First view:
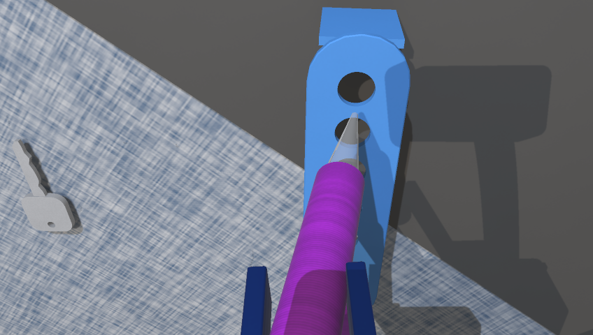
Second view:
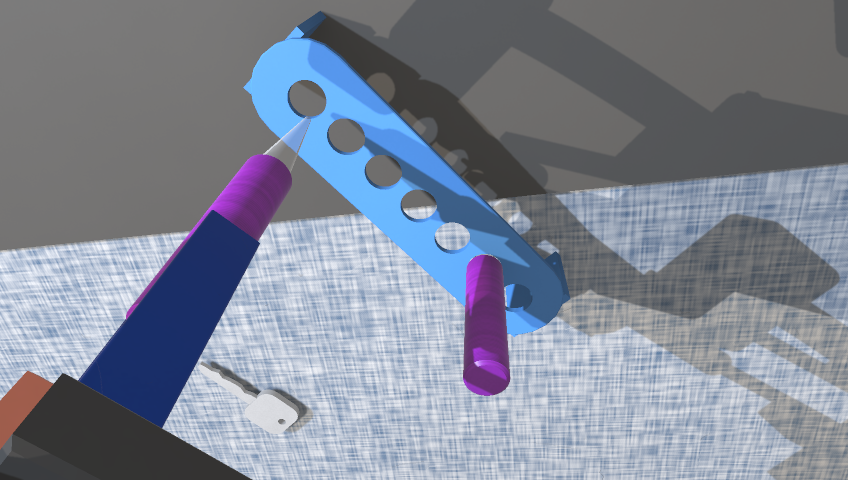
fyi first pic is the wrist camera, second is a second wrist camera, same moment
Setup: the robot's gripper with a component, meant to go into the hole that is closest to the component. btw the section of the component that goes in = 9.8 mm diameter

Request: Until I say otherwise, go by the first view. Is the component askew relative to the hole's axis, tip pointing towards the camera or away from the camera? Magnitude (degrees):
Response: towards, 1°
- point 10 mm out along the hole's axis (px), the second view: x=298, y=108
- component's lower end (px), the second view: x=307, y=119
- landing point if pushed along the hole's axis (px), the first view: x=354, y=100
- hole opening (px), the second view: x=306, y=99
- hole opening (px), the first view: x=356, y=89
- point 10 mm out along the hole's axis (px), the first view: x=357, y=103
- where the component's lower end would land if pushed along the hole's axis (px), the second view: x=315, y=109
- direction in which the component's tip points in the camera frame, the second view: [0.14, -0.58, 0.80]
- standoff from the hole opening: 10.3 mm
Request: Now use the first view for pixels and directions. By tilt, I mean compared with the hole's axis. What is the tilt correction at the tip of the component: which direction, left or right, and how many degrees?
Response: Left, 8°
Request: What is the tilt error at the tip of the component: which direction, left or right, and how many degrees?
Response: Right, 8°
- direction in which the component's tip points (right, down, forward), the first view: [0.20, -0.59, 0.78]
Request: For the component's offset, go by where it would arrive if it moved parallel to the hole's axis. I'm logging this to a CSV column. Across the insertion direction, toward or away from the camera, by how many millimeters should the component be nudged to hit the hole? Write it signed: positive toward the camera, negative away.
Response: 4.0
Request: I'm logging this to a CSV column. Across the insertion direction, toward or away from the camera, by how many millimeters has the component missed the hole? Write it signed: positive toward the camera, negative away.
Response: -4.0
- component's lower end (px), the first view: x=354, y=114
